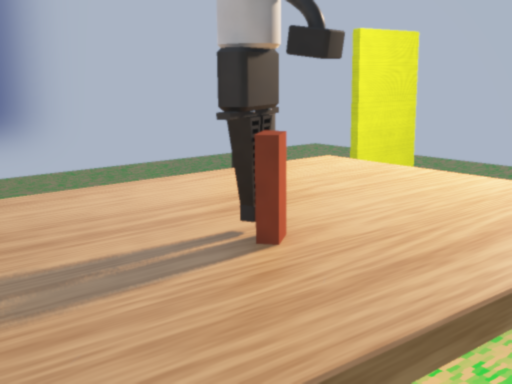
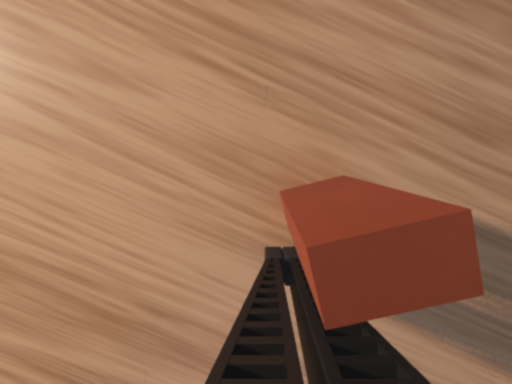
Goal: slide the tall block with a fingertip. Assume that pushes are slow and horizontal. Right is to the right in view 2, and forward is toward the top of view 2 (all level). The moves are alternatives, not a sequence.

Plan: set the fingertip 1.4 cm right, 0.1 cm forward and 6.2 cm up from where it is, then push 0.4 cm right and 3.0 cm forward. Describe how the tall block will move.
It starts to tip over.

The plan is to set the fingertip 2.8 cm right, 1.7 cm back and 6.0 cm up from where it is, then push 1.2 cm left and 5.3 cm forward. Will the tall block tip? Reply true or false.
true

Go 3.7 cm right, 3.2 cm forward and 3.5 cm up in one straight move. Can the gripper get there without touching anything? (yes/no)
no

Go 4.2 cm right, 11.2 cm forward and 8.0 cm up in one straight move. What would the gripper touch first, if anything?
The tall block

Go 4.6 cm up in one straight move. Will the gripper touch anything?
No.
